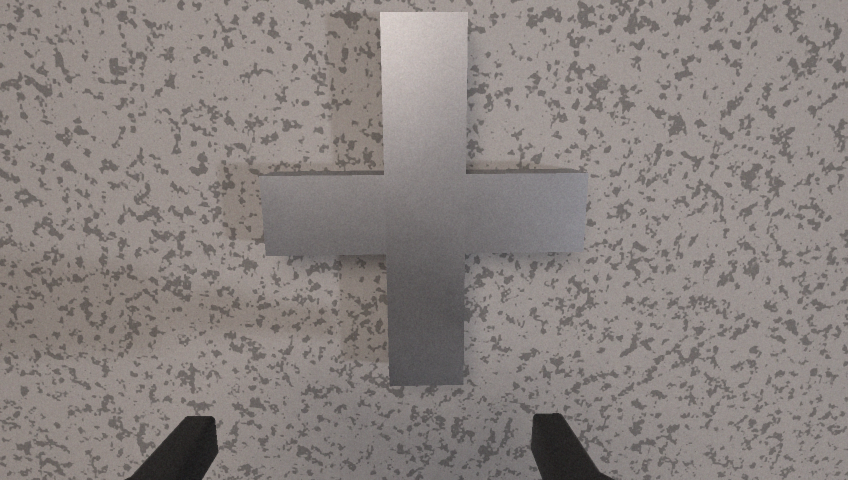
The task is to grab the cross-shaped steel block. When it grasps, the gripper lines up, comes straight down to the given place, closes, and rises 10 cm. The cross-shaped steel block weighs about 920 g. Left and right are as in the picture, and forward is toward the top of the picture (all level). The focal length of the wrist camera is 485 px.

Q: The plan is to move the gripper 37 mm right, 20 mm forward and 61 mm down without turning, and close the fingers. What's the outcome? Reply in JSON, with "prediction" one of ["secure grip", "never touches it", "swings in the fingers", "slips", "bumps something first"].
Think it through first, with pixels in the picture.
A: Open fingertips: (366, 294) and (589, 294)
Their height above the table: 6 mm
Way in: clear.
The fingers overlap it by 13 mm from their tips.
Width at the pads: 31 mm
Once gripped, the pads press on it about 15° from head-on.
Weight: about 920 g
Center of mass: (424, 210), 34 mm horizontally from the middle of where it's gripped
That's more twist than the pads can resist.
Answer: {"prediction": "swings in the fingers"}
